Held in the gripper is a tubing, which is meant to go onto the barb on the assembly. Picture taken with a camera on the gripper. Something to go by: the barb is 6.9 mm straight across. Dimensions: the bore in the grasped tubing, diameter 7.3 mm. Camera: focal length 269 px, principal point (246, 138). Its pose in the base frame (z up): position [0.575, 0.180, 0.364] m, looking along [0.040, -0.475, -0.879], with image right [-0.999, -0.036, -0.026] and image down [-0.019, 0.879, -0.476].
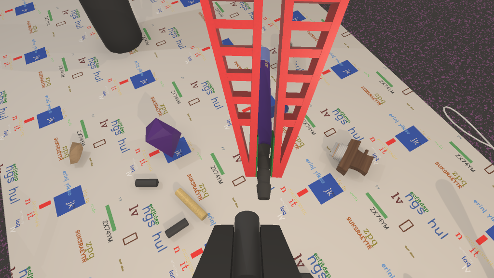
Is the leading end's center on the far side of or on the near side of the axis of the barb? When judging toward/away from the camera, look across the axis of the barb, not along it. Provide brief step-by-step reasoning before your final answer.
Leading end at (247, 218), barb at (263, 198)
Gap along the axis ≈ 8.3 mm
Pushed straight on, it lands at (247, 200)
Its miss has a component of 1.7 px to the far side
Scale that way ≈ 0.59 px/mm
Offset = 1.7 / 0.59 = 2.9 mm
Answer: far side
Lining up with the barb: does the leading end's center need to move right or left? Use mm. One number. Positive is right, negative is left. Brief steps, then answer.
Leading end at (247, 218), barb at (263, 198)
Gap along the axis ≈ 8.3 mm
Pushed straight on, it lands at (247, 200)
Its miss has a component of 16.6 px left
Scale that way ≈ 2.2 px/mm
Offset = 16.6 / 2.2 = 7.5 mm
Answer: 7.5
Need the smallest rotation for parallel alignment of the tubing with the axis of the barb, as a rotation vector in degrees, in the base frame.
[-31, -1, -2]
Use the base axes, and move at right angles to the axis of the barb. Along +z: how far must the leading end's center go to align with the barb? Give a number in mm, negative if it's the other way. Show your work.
Move right ≈ 7.5 mm, along [-1.00, -0.02, 0.00]
Move to the far side ≈ -2.9 mm, along [0.00, -0.01, -1.00]
z: 7.5 × 0.0 + -2.9 × -1.0 = 2.9 mm
Answer: 2.9
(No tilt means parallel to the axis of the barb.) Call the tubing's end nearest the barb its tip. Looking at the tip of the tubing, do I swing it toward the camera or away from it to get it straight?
Toward
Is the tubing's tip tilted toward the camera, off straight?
No.
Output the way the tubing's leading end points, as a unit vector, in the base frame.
[0.04, -0.86, -0.50]
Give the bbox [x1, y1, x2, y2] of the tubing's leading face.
[234, 210, 259, 227]
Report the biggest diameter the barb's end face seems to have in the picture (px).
12
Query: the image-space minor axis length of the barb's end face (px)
3
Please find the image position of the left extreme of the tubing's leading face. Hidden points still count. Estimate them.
(234, 218)
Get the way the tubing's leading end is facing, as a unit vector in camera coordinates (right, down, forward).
[0.00, -0.52, 0.85]
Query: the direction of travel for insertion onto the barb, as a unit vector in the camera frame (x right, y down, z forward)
[0.02, -0.88, 0.47]
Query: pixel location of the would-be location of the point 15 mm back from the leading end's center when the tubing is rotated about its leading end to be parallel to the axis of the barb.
(246, 255)
